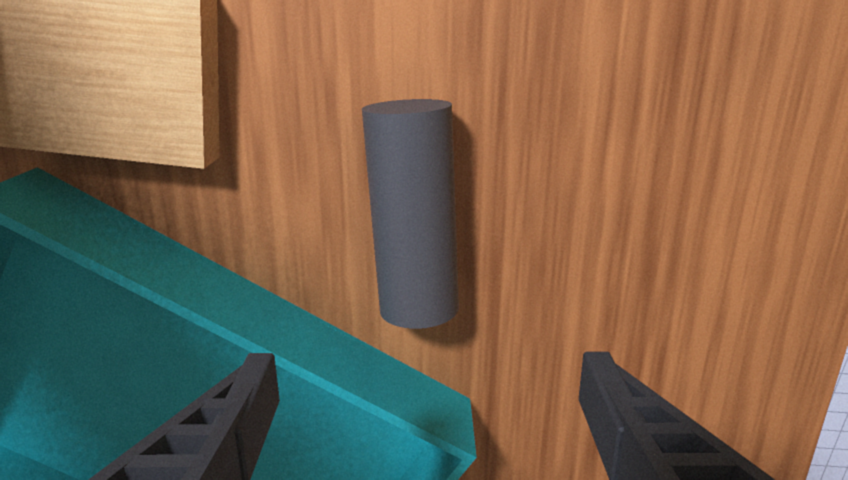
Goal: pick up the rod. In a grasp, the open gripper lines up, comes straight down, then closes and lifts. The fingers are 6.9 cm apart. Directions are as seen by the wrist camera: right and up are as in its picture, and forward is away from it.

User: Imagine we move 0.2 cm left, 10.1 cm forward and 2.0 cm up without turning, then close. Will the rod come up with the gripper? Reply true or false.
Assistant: true

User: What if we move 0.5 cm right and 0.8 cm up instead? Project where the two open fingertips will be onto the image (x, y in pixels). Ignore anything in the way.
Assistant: [301, 343] and [603, 342]

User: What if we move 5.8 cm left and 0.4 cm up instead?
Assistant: [23, 361] and [325, 360]

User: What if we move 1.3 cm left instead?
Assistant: [222, 377] and [524, 376]

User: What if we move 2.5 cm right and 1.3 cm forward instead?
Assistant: [390, 365] and [666, 364]
